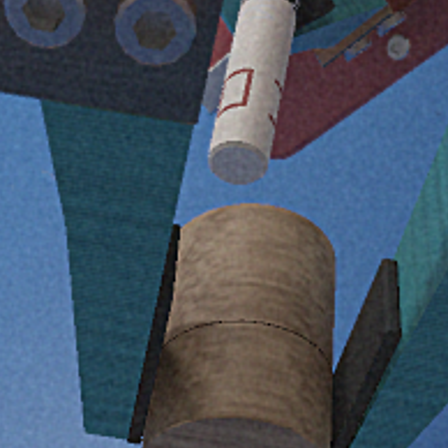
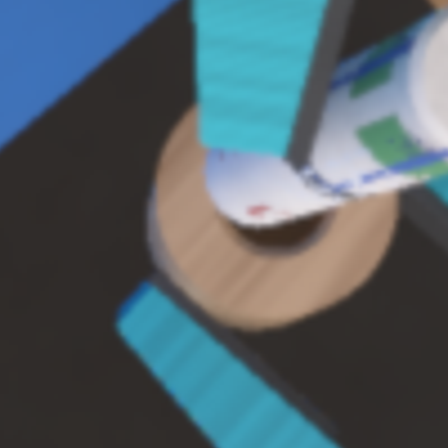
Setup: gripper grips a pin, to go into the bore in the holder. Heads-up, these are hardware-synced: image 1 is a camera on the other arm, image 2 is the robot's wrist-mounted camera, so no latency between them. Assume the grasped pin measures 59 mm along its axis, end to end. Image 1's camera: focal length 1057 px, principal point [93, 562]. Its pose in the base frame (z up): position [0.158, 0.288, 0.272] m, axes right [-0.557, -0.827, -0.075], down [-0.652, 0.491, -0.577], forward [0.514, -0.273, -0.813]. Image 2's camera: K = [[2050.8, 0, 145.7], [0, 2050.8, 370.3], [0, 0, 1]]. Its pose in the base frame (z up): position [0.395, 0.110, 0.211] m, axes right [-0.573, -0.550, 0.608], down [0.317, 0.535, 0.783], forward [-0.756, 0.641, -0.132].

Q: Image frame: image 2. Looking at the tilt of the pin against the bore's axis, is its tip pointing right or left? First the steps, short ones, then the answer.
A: Tip at [255, 172]
50 mm back along its center line: [441, 96]
If it were straight, that would be at [323, 73]
The difference has a component of 119.1 px right
At about 17.64 px/mm, that's 119.1 / 17.64 = 6.8 mm
Its tail end leans asin(6.8 / 50) = 8° that way, so its tip points left
So: left
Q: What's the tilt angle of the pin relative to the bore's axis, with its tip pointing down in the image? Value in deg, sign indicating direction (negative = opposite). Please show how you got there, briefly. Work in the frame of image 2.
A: Tip at [255, 172]
50 mm back along its center line: [441, 96]
If it were straight, that would be at [323, 73]
The difference has a component of 21.0 px down in the image
At about 17.66 px/mm, that's 21.0 / 17.66 = 1.2 mm
Its tail end leans asin(1.2 / 50) = 1° that way, so its tip points up in the image
So: -1
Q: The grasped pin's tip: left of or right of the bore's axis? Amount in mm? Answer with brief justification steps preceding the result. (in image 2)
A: Tip at [255, 172], bore at [276, 195]
Gap along the axis ≈ 20.6 mm
Pushed straight in, it lands at [238, 197]
Its miss has a component of 38.8 px left
Scale that way ≈ 11.0 px/mm
Offset = 38.8 / 11.0 = 3.5 mm
So: 3.5 mm left
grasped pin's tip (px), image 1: [236, 166]
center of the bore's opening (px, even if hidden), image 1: [249, 267]
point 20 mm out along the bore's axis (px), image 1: [258, 158]
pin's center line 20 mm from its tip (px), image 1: [258, 59]
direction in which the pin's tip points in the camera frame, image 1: [-0.21, 0.92, -0.34]
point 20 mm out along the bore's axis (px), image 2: [298, 170]
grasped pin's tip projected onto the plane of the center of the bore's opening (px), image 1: [226, 277]
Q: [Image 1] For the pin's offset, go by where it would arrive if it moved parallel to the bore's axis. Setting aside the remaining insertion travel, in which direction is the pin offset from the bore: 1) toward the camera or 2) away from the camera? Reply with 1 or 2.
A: 2
